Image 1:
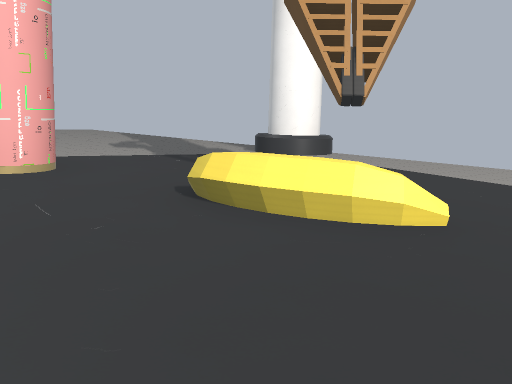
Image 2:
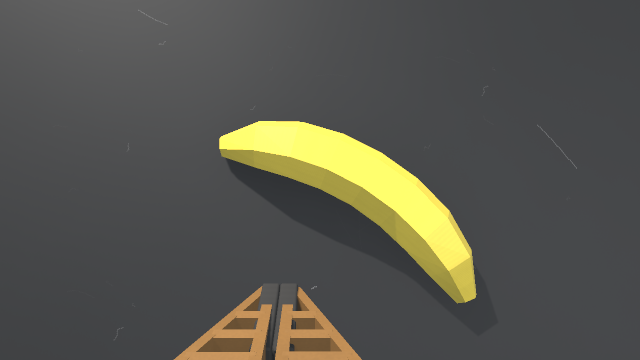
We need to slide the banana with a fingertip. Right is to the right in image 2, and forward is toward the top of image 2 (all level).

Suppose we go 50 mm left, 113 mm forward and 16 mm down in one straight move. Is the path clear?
Yes
